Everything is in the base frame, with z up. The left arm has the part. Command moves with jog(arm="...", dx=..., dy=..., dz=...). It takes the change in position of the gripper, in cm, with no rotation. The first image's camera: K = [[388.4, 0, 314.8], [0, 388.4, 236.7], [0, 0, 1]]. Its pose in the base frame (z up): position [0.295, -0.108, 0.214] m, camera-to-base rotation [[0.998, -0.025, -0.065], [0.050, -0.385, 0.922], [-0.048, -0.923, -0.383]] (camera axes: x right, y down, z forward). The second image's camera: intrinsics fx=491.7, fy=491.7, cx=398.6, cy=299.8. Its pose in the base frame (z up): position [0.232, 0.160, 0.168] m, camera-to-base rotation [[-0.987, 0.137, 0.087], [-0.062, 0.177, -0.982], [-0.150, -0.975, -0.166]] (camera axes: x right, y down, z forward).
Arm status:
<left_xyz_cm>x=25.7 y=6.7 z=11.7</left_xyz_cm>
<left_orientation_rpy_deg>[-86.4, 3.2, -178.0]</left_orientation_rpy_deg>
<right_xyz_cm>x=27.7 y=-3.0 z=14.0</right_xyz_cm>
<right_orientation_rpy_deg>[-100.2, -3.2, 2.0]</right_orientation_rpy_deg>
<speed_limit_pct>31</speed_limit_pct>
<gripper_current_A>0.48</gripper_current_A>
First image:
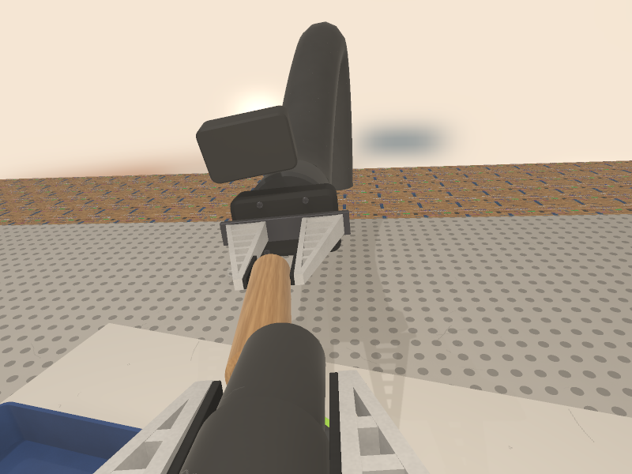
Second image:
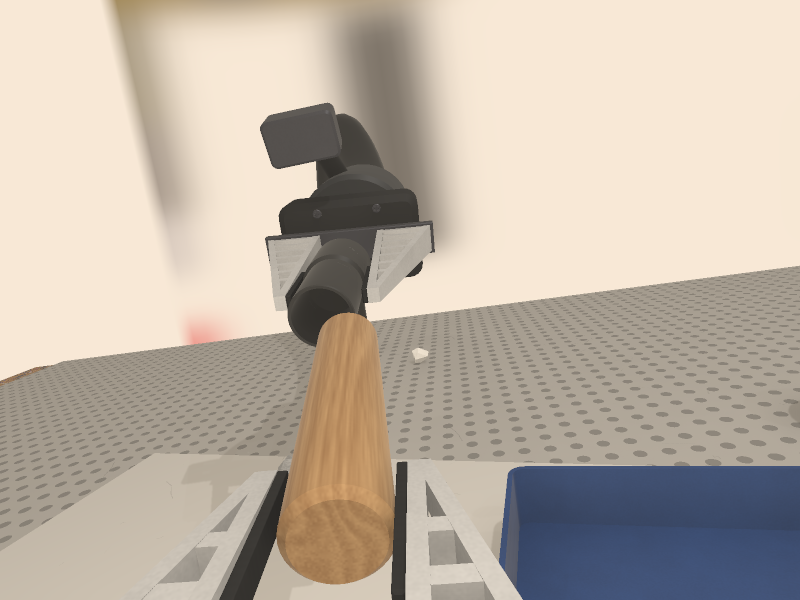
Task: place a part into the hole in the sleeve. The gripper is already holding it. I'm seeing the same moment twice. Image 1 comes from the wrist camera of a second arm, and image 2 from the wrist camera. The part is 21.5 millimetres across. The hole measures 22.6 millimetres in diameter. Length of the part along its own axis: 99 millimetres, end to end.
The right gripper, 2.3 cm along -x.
jog(arm="right", dx=-2.3, dy=0.0, dz=0.0)
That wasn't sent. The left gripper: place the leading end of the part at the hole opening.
jog(arm="left", dx=0.9, dy=-0.2, dz=0.9)
